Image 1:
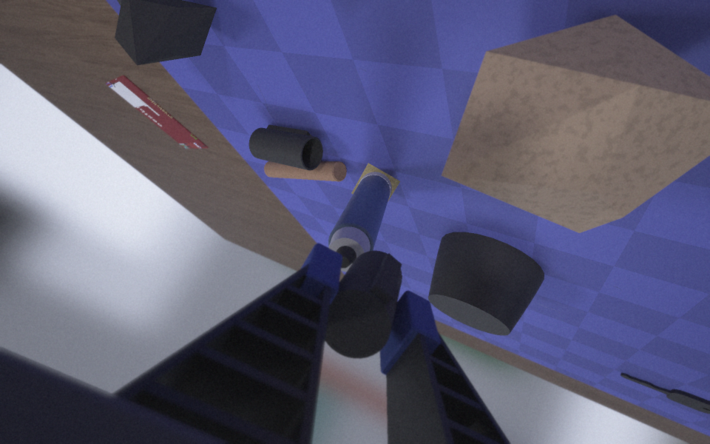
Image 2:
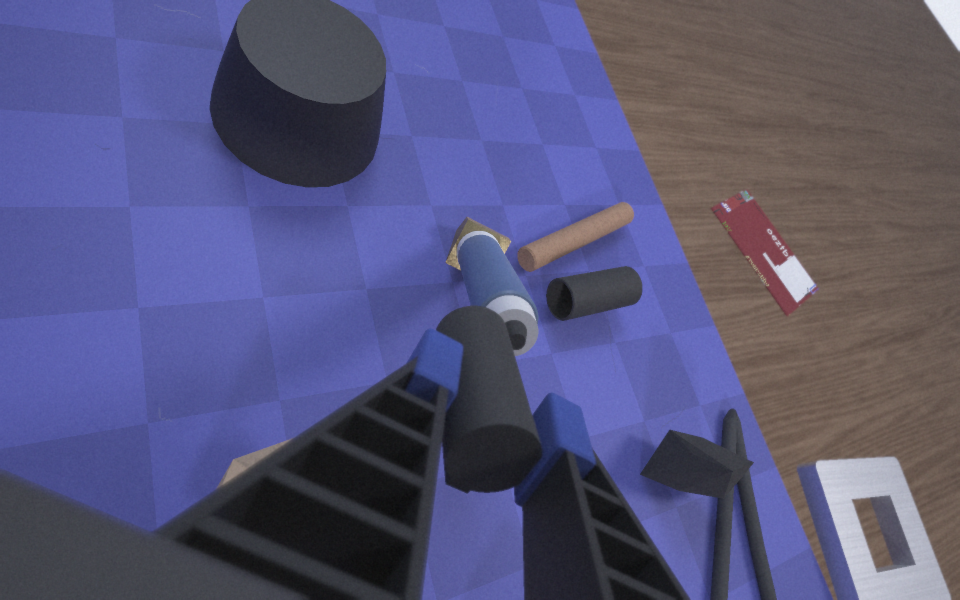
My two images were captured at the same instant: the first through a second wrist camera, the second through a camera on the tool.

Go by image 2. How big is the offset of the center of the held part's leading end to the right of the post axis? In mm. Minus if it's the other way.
-10.0

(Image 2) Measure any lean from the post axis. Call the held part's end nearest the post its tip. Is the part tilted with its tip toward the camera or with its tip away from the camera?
It's tilted 11° with its tip toward the camera.

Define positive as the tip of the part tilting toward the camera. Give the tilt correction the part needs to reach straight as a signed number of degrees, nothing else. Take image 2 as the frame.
-11

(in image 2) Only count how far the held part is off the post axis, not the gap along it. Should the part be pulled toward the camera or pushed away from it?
pushed

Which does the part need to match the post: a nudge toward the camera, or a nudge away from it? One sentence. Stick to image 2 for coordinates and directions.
It needs a nudge away from the camera.
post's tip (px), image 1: [342, 262]
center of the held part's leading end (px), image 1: [375, 275]
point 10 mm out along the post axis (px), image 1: [336, 277]
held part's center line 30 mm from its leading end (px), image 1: [360, 311]
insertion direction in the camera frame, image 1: [0.17, -0.37, 0.91]
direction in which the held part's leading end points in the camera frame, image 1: [0.18, -0.17, 0.97]
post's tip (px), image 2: [516, 342]
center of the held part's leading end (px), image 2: [471, 335]
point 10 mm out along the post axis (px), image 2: [524, 360]
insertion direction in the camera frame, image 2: [-0.11, -0.34, 0.93]
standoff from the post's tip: 1.8 mm
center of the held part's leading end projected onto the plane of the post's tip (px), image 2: [470, 332]
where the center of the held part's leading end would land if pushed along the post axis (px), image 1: [376, 273]

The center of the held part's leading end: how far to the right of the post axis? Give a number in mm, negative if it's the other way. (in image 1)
11.8

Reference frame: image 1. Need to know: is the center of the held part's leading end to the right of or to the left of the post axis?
right
